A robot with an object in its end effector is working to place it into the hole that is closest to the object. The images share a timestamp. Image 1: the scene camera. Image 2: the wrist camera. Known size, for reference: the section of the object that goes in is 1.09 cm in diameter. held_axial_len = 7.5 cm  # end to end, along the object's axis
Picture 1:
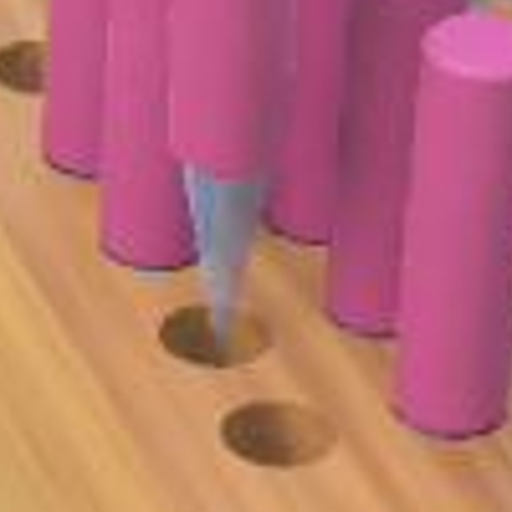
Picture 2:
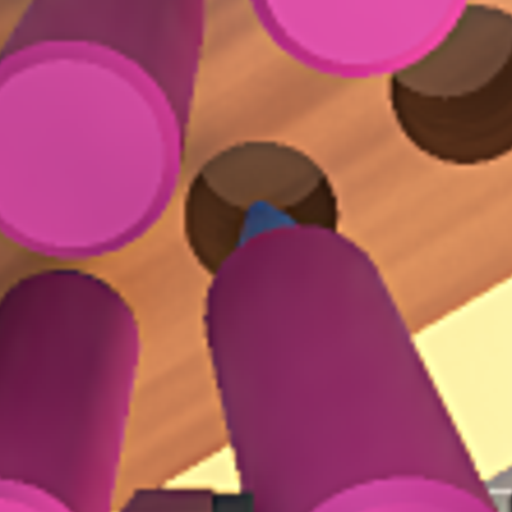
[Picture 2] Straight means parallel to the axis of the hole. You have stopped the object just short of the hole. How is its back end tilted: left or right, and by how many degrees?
Right, 6°
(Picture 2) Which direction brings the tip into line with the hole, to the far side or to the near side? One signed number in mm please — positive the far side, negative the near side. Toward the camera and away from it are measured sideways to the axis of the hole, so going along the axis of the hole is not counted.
0.7
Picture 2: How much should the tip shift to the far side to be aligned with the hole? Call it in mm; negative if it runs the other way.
0.7
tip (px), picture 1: (221, 326)
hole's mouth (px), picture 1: (214, 335)
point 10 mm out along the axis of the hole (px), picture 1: (219, 263)
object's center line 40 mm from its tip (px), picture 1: (232, 50)
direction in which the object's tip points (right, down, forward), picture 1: [0.04, 0.76, 0.65]
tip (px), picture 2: (260, 213)
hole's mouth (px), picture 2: (260, 217)
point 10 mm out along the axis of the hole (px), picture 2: (259, 250)
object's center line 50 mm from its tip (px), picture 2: (337, 429)
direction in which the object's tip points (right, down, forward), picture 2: [-0.07, -0.44, 0.89]
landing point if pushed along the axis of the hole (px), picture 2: (260, 209)
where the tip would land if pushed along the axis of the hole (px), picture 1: (220, 336)
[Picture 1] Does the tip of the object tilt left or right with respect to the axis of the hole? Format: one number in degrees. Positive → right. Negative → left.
1
